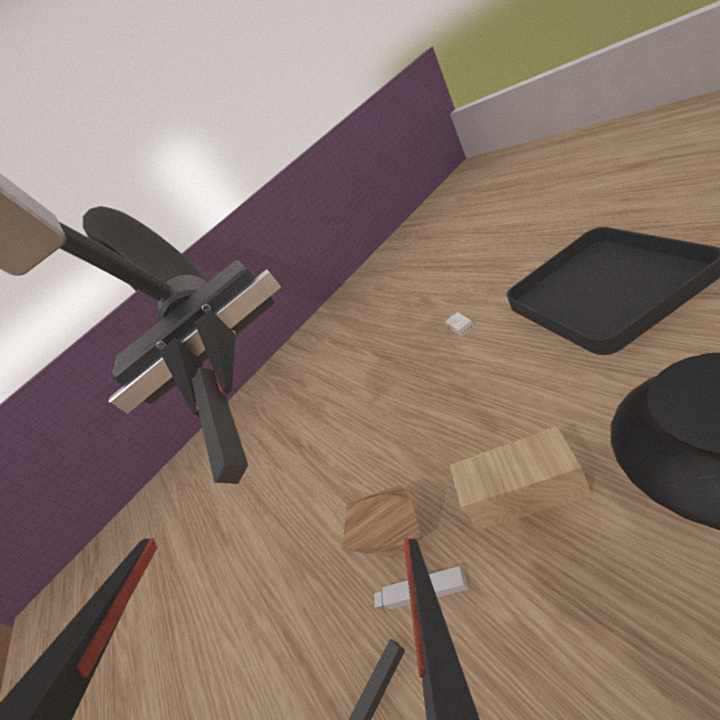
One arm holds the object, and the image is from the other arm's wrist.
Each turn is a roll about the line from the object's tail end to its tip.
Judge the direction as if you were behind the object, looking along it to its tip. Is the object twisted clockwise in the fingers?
yes

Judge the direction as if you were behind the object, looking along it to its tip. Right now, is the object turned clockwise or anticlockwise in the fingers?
clockwise
